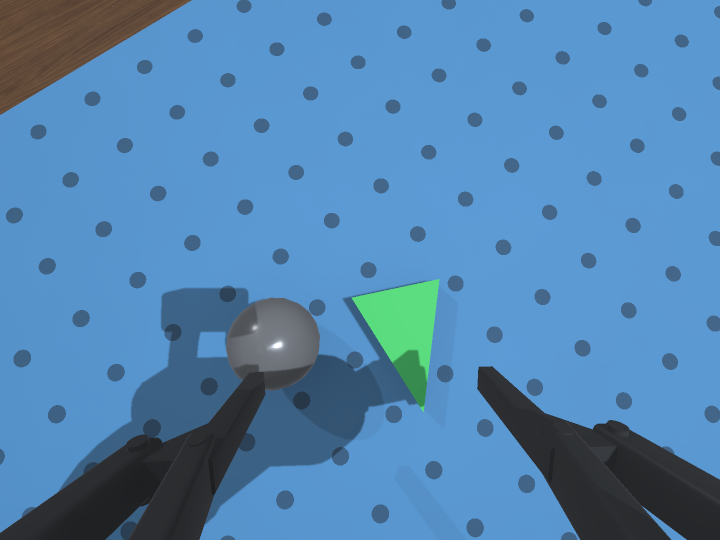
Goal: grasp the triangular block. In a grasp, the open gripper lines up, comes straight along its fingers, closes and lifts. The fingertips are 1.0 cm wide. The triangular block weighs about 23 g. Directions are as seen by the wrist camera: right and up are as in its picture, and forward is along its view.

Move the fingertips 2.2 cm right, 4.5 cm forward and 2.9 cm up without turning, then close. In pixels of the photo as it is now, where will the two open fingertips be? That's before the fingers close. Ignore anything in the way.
[330, 299] and [483, 296]

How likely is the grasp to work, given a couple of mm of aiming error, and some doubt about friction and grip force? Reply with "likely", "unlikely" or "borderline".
unlikely

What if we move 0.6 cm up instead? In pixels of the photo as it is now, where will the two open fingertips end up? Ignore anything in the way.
[264, 368] and [477, 362]

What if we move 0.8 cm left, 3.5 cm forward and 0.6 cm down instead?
[271, 369] and [436, 365]
